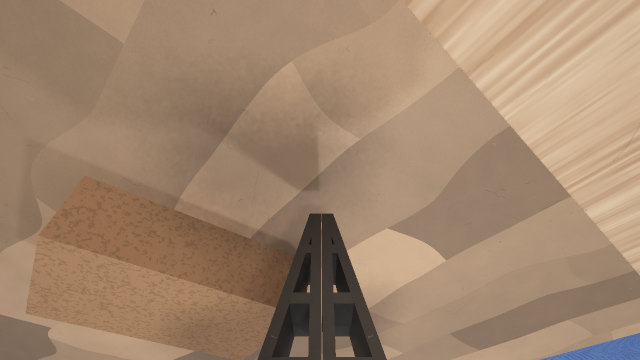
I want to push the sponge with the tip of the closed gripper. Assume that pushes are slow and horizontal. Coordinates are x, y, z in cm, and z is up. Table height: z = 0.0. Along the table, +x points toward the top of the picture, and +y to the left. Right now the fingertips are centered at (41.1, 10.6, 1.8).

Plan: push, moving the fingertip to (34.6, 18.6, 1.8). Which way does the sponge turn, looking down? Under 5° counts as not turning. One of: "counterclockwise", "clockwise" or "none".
clockwise
